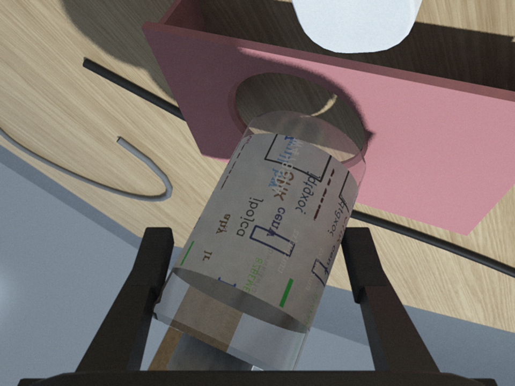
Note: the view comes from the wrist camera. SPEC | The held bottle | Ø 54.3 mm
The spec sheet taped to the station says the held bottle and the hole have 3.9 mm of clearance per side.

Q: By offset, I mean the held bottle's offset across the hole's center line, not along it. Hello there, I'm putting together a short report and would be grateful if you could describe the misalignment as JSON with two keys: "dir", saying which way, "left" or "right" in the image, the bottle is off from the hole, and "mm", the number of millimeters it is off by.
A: {"dir": "right", "mm": 8.4}
